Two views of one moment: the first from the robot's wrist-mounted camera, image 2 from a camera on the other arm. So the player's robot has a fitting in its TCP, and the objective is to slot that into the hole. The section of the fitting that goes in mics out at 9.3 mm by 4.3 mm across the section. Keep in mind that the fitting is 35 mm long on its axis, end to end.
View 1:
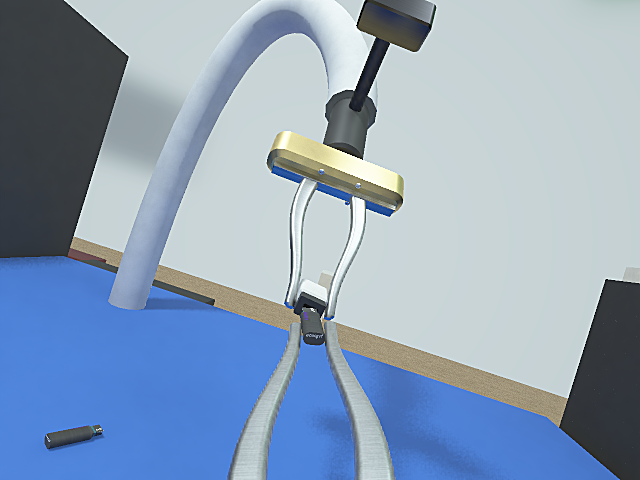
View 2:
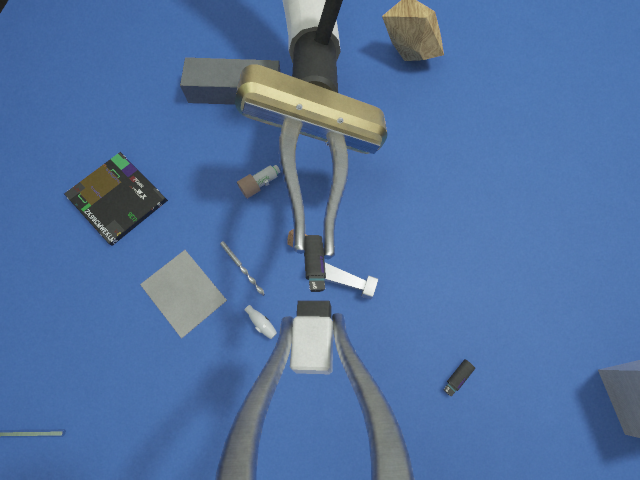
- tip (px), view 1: (308, 311)
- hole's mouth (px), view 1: (309, 309)
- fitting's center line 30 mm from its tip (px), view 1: (313, 334)
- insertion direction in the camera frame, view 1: [-0.01, -0.17, 0.98]
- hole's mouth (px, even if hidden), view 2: (314, 304)
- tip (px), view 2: (317, 290)
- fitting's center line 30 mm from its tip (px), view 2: (313, 245)
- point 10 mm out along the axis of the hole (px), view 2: (315, 287)
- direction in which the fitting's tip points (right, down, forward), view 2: [0.09, 0.87, -0.49]
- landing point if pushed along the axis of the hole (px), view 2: (316, 303)
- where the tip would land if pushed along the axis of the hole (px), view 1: (309, 306)

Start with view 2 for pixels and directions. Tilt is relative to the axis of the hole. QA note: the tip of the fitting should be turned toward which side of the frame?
Left

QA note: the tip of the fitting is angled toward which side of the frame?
Right

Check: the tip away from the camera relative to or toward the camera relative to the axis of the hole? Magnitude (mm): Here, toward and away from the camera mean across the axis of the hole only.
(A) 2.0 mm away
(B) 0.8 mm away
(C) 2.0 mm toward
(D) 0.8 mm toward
C

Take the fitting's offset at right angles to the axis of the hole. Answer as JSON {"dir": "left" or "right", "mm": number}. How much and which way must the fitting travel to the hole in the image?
{"dir": "left", "mm": 0.9}

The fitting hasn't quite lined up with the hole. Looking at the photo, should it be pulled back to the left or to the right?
It should be pulled back to the left.

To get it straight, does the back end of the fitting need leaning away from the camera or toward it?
Toward the camera

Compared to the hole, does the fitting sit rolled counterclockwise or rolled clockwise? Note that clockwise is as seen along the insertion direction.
counterclockwise
